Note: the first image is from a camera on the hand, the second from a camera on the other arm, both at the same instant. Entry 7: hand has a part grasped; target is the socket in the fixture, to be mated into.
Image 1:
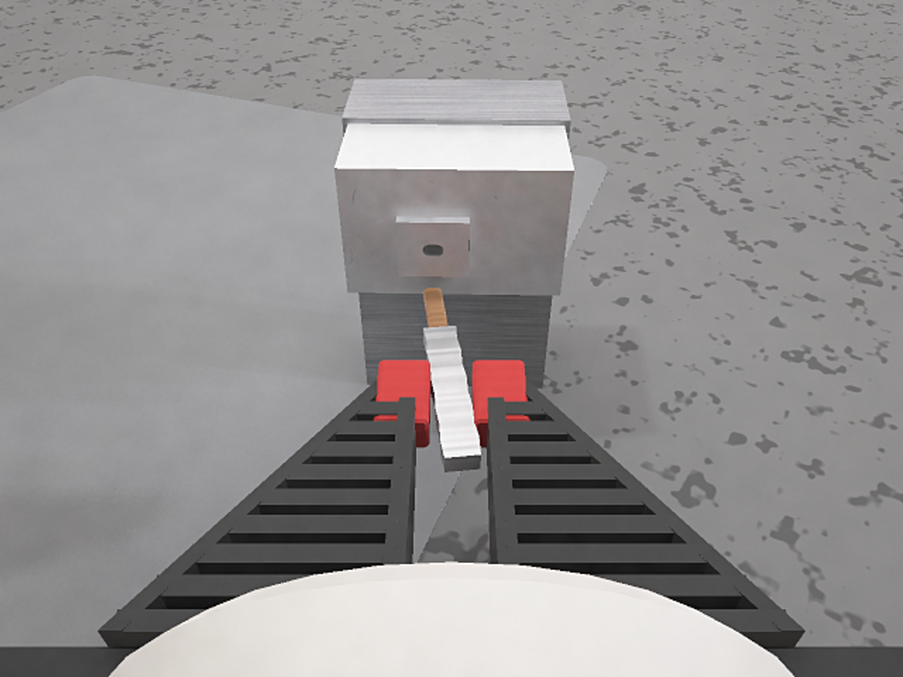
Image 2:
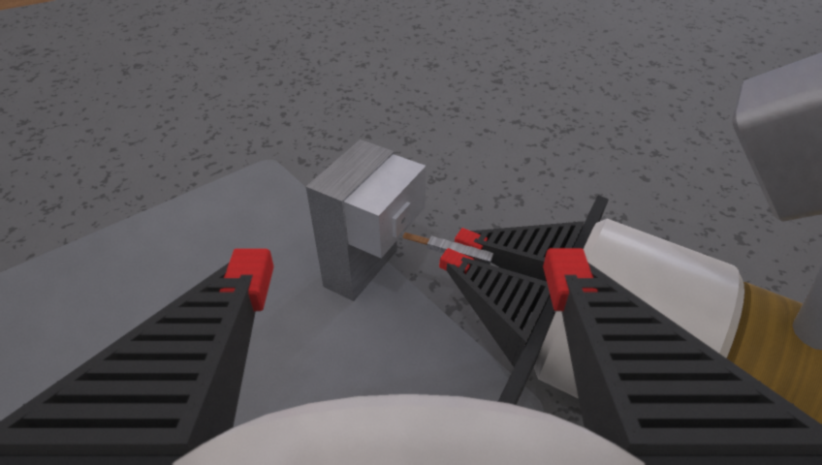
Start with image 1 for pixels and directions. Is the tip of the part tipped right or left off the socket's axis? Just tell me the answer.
left
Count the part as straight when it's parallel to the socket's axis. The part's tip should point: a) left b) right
b
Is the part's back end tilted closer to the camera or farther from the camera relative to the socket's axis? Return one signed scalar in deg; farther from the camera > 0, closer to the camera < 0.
-1
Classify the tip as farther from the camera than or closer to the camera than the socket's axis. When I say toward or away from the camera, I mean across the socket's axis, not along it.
farther
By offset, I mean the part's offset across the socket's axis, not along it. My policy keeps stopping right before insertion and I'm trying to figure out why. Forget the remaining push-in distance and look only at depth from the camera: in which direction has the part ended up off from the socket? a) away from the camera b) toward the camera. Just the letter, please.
a
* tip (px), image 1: (432, 291)
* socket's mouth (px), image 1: (433, 250)
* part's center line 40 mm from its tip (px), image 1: (458, 440)
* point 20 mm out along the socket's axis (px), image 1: (428, 315)
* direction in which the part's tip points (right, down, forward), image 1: [-0.12, -0.63, 0.77]
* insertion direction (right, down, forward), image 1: [0.02, -0.64, 0.77]
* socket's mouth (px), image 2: (403, 220)
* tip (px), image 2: (404, 235)
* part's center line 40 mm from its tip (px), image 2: (481, 256)
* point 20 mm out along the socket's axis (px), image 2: (439, 234)
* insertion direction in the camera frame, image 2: [-0.86, -0.35, 0.37]
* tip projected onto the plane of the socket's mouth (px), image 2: (403, 234)
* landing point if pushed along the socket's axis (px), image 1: (432, 290)
